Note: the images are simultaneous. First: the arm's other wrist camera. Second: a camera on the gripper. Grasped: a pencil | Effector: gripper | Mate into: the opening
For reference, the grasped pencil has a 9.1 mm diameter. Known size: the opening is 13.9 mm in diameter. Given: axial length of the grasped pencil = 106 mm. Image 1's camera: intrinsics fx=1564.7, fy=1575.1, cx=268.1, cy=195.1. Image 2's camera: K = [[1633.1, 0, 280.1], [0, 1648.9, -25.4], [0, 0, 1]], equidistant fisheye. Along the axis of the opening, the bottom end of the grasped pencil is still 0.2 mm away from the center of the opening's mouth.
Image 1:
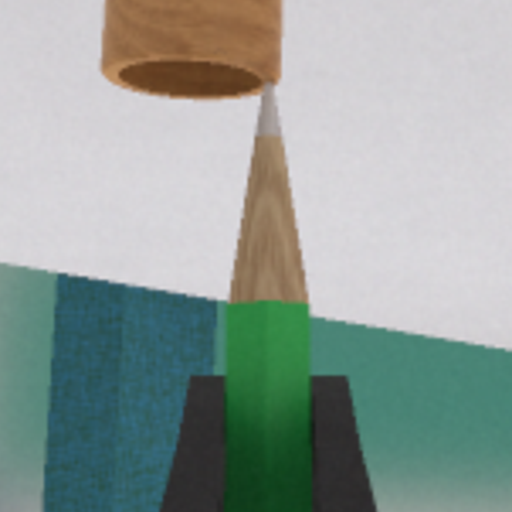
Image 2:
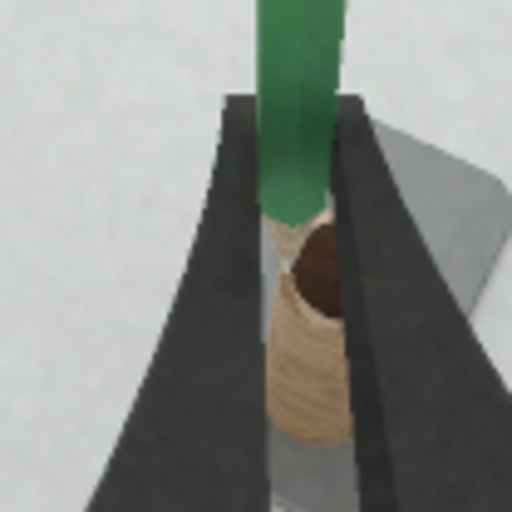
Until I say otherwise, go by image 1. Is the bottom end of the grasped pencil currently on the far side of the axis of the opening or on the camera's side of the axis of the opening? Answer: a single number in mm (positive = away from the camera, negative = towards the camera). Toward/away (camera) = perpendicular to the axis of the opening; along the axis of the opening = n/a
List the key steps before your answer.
Image 1: leading end at (268, 83), opening at (190, 79)
Image 2: leading end at (286, 269), opening at (347, 270)
Let g be the gap along the axis, d the offset away from image 1's camera, and s the offset to the right in image 1
s ≈ 7.6 mm
In image 1 it looks 0.0 mm out along the axis: 0.97 g + 0.25 d - 0.01 s = 0.0
In image 2 it looks -1.6 mm out along the axis: 0.43 g + 0.88 d - 0.18 s = -1.6
Solving: g = 0.2 mm, d = -0.3 mm
=> -0.3
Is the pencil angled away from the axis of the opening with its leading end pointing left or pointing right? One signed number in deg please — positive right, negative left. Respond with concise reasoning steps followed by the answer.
Leading end at (268, 83)
30 mm back along its center line: (268, 398)
If it were straight, that would be at (255, 398)
The difference has a component of 12.7 px right
At about 10.77 px/mm, that's 12.7 / 10.77 = 1.2 mm
Its rear end leans asin(1.2 / 30) = 2° that way, so its leading end points left
=> -2
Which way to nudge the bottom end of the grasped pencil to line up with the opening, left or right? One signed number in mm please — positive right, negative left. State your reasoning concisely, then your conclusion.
Leading end at (268, 83), opening at (190, 79)
Gap along the axis ≈ 0.2 mm
Pushed straight in, it lands at (268, 82)
Its miss has a component of 78.3 px right
Scale that way ≈ 10.36 px/mm
Offset = 78.3 / 10.36 = 7.6 mm
=> -7.6
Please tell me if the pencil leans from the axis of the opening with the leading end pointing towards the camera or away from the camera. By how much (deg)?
1° away
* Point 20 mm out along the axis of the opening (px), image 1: (180, 286)
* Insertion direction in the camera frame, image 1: [0.04, -0.98, 0.18]
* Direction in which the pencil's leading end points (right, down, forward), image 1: [0.00, -0.98, 0.20]
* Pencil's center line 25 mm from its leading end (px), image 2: (291, 177)
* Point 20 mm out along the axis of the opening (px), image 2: (363, 195)
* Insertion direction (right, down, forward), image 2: [-0.06, 0.58, 0.82]
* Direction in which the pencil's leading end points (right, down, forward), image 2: [-0.02, 0.56, 0.83]
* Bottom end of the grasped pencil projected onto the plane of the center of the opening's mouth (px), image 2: (286, 270)
